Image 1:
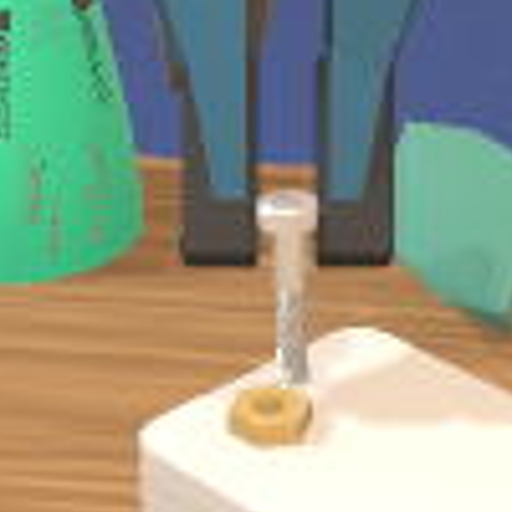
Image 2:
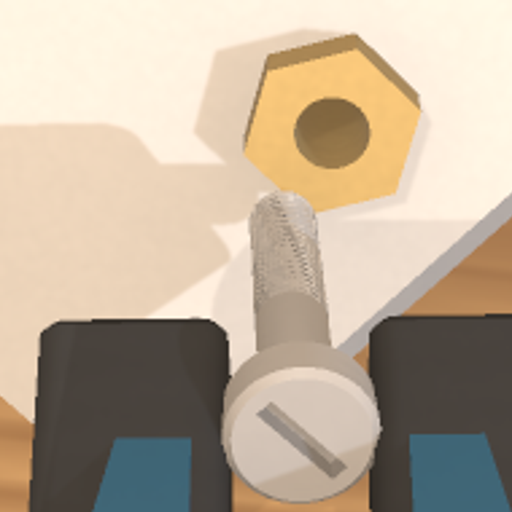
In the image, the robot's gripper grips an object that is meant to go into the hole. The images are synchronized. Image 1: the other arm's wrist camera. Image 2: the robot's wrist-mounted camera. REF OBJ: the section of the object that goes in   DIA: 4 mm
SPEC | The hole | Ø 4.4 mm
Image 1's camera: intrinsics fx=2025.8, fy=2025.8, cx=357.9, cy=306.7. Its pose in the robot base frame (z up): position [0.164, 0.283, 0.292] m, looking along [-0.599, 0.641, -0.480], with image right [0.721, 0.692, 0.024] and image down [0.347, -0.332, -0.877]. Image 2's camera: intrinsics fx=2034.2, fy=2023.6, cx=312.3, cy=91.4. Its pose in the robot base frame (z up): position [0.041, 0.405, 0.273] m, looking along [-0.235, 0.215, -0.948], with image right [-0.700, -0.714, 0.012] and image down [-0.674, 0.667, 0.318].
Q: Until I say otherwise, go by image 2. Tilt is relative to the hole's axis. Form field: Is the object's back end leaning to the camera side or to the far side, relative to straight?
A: The back end leans 3° to the far side.

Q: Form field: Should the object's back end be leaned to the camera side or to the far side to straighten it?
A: The back end should be leaned 3° to the camera side.

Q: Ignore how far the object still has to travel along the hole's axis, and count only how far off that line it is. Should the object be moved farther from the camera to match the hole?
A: No
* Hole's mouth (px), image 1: [270, 405]
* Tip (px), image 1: [293, 381]
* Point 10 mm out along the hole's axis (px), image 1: [270, 334]
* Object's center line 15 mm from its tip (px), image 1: [289, 272]
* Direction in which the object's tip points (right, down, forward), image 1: [0.02, 0.90, 0.43]
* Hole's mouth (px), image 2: [332, 133]
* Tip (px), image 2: [282, 220]
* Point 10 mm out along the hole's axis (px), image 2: [336, 196]
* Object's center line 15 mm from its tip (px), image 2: [293, 344]
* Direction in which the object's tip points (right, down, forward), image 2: [-0.05, -0.37, 0.93]
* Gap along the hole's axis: 0.3 mm
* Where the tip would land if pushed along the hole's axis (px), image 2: [282, 218]
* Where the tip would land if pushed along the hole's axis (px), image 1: [293, 383]
